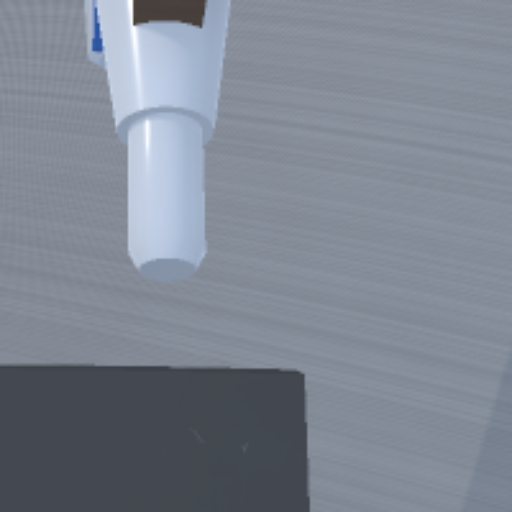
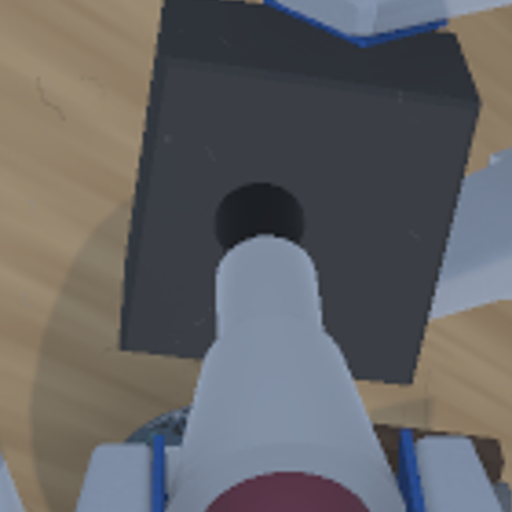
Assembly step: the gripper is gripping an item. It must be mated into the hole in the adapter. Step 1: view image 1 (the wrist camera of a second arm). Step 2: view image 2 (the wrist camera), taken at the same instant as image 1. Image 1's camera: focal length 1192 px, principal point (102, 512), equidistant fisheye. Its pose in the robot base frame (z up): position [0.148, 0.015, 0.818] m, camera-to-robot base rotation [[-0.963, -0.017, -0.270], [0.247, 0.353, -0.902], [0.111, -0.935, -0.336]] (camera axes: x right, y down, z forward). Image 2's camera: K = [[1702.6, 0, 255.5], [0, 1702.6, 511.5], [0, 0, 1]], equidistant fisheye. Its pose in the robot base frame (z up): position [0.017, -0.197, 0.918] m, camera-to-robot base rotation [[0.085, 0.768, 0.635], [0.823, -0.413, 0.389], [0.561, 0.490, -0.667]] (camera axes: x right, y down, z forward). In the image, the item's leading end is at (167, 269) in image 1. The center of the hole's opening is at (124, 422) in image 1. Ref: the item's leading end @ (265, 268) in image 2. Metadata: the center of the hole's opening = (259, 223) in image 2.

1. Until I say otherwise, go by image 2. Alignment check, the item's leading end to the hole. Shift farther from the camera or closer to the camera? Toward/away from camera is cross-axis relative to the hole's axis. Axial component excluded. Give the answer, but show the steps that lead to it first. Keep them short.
Image 2: leading end at (265, 268), hole at (259, 223)
Image 1: leading end at (167, 269), hole at (124, 422)
Let g be the gap along the axis, d the offset away from image 2's camera, and s the offset to the right in image 2
s ≈ 0.3 mm
In image 2 it looks 4.3 mm out along the axis: 0.46 g + 0.89 d = 4.3
In image 1 it looks 18.8 mm out along the axis: 0.96 g + 0.08 d + 0.27 s = 18.8
Solving: g = 20.0 mm, d = -5.5 mm
So: farther

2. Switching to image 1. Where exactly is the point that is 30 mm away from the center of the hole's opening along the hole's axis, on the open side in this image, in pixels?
(124, 193)

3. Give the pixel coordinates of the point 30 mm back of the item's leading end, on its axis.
(164, 66)

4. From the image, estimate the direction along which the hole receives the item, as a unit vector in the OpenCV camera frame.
[-0.01, 0.98, -0.21]

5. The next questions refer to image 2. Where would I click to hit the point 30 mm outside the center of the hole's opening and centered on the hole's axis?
(269, 371)

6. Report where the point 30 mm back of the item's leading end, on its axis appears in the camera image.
(278, 445)

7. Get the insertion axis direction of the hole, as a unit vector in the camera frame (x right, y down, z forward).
[-0.03, -0.60, 0.80]

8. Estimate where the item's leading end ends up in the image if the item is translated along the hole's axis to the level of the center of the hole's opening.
(258, 179)

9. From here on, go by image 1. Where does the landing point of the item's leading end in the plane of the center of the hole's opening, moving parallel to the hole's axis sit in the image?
(168, 425)
